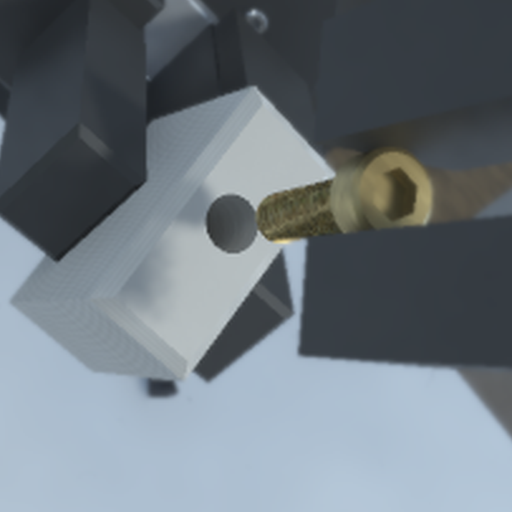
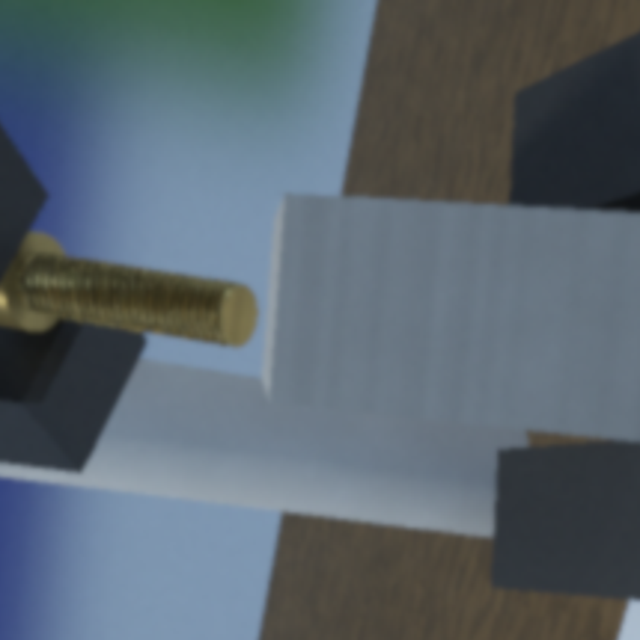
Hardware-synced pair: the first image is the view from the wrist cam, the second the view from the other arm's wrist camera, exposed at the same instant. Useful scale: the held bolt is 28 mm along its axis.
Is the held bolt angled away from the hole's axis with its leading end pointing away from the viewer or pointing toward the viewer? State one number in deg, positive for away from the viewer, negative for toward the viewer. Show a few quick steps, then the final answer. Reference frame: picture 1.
Leading end at (277, 218)
20 mm back along its center line: (356, 202)
If it were straight, that would be at (370, 205)
The difference has a component of 12.5 px toward the viewer
At about 8.02 px/mm, that's 12.5 / 8.02 = 1.6 mm
Its tail end leans asin(1.6 / 20) = 5° that way, so its leading end points away from the viewer
Final answer: 5

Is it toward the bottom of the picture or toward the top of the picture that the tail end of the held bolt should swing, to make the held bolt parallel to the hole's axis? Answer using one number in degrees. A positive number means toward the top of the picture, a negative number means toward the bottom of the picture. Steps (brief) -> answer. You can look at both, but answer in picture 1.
Leading end at (277, 218)
20 mm back along its center line: (356, 202)
If it were straight, that would be at (370, 205)
The difference has a component of 4.7 px toward the top of the picture
At about 9.83 px/mm, that's 4.7 / 9.83 = 0.5 mm
Its tail end leans asin(0.5 / 20) = 1° that way, so its leading end points toward the bottom of the picture
Final answer: -1

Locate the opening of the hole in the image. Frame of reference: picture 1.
(232, 223)

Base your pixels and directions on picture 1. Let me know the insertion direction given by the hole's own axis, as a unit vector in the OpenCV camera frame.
[-0.53, -0.09, 0.84]

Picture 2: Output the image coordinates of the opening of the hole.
(349, 320)

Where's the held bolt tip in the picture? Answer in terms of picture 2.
(241, 316)

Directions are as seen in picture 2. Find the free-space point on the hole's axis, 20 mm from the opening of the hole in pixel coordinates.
(155, 303)

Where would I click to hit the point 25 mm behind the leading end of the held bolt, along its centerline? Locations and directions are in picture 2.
(21, 279)

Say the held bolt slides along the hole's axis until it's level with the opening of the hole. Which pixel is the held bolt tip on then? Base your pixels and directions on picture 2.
(347, 325)

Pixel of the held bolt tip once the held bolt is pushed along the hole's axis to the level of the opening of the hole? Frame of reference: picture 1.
(236, 224)
